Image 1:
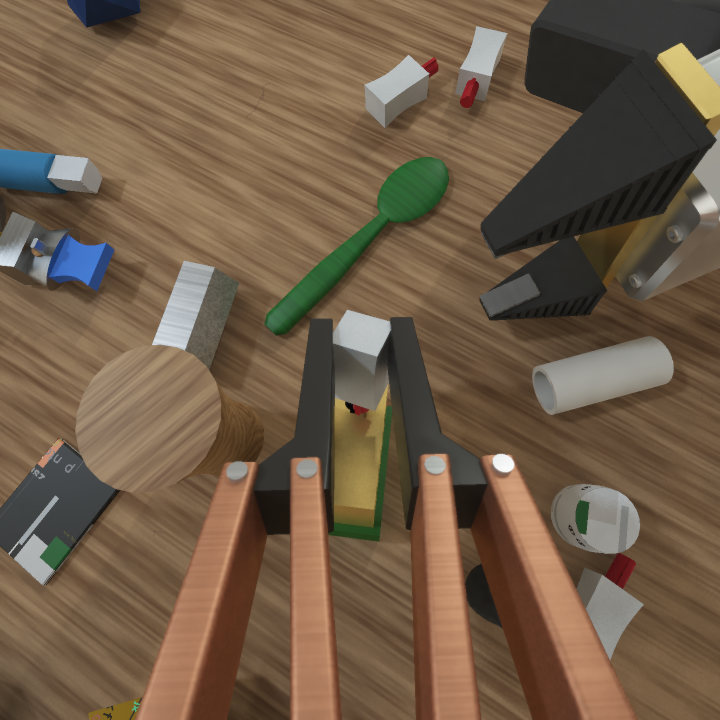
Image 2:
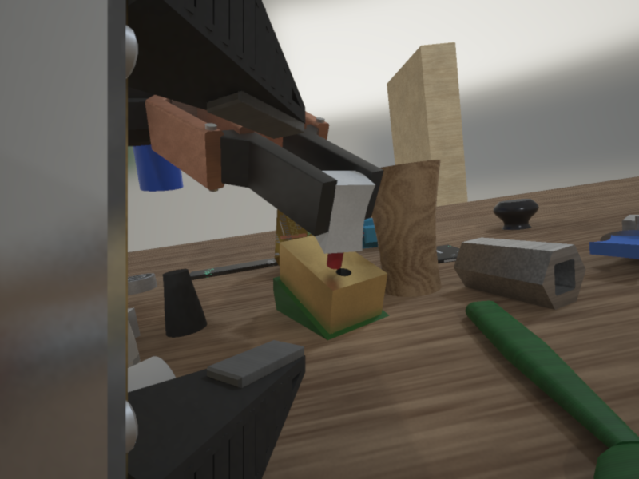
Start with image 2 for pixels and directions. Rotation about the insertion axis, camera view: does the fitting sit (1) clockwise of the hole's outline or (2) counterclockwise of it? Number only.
1
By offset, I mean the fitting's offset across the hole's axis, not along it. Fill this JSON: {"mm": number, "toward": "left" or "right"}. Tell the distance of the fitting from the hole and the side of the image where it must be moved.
{"mm": 4, "toward": "right"}
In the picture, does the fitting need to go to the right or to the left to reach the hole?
It needs to go to the right.
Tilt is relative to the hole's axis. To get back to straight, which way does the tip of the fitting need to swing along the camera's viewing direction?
Toward the camera
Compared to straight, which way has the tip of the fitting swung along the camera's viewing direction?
Away from the camera
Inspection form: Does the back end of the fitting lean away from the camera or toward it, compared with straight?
The back end leans 4° toward the camera.
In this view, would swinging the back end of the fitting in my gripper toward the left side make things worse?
No
